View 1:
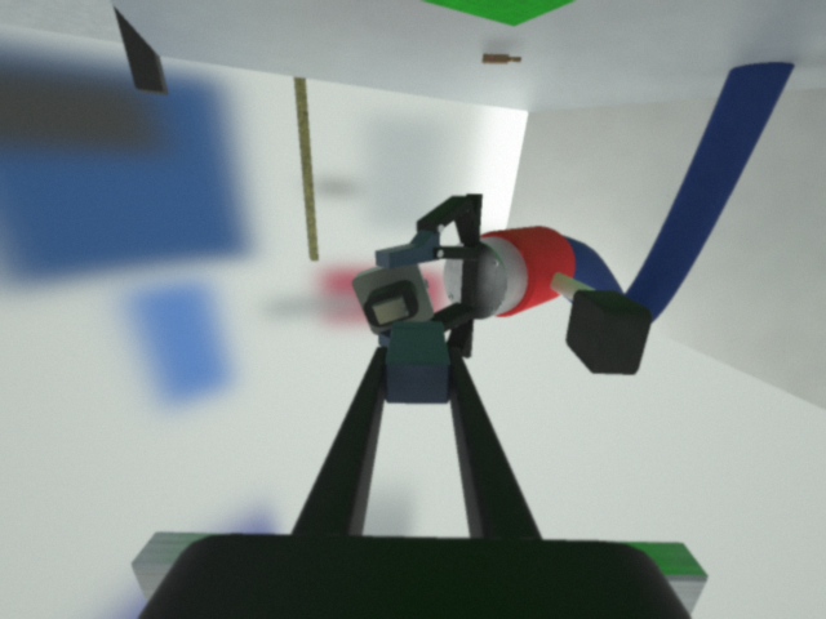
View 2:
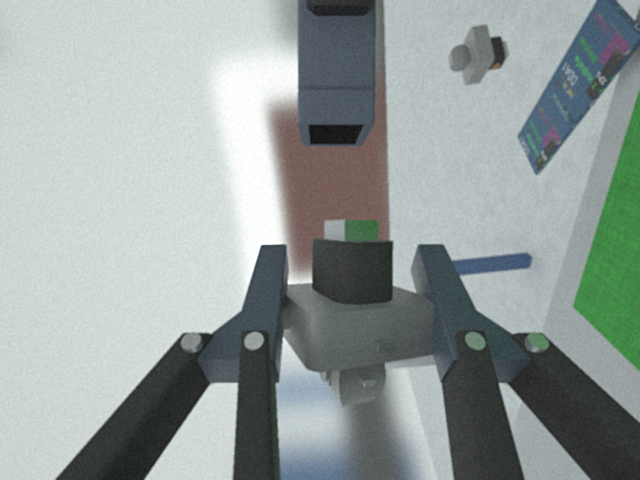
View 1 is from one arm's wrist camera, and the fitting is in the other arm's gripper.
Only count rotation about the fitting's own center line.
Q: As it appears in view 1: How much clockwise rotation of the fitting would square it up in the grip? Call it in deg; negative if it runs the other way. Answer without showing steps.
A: 19
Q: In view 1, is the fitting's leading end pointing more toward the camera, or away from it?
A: Toward
